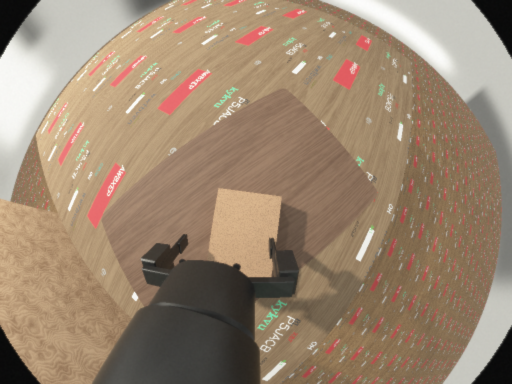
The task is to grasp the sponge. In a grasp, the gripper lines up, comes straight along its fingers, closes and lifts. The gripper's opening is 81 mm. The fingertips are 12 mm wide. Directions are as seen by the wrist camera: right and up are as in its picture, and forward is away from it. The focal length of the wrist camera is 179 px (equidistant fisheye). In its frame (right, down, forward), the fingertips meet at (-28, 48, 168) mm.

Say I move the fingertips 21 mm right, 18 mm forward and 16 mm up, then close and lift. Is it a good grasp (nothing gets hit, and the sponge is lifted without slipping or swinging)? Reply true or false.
true
